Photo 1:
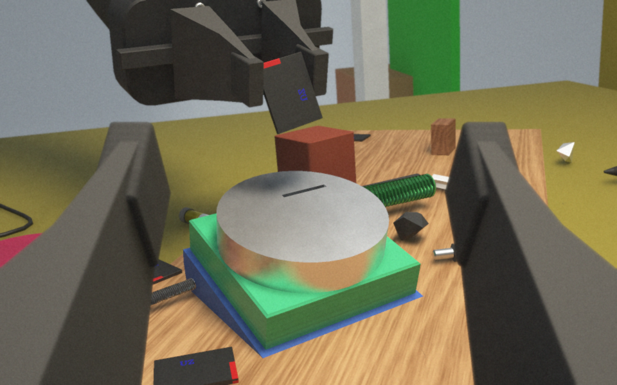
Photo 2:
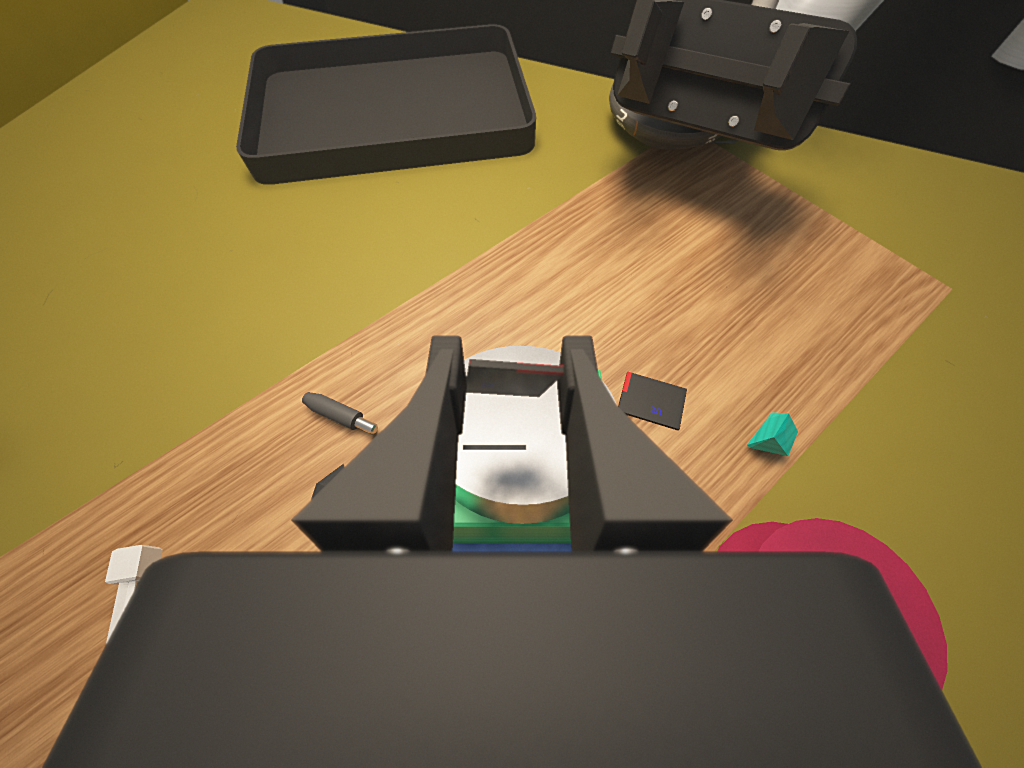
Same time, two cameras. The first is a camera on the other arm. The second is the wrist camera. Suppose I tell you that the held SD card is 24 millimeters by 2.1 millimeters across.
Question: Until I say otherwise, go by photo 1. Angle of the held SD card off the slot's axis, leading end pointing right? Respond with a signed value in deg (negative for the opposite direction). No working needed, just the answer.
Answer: 22

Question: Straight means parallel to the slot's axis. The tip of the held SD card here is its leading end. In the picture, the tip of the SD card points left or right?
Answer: right
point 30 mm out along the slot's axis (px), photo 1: (308, 134)
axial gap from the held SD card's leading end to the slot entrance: 34 mm
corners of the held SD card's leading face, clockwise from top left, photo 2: (464, 386), (539, 391), (539, 397), (464, 392)
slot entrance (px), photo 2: (494, 447)

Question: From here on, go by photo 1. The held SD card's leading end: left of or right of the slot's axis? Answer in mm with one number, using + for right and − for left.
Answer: -4

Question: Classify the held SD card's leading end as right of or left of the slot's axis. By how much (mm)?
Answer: left, 4 mm
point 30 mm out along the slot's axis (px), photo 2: (491, 396)
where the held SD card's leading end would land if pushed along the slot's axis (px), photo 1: (296, 190)
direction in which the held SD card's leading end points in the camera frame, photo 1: [0.31, 0.94, 0.16]

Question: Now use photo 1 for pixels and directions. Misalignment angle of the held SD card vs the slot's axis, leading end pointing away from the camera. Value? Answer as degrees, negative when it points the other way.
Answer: -20

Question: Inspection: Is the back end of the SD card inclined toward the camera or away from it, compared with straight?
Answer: The back end is inclined 20° away from the camera.
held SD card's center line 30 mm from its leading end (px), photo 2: (516, 368)
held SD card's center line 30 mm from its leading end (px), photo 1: (279, 63)
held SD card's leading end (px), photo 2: (502, 391)
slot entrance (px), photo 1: (304, 190)
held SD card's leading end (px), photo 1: (300, 126)
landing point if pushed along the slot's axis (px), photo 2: (503, 450)
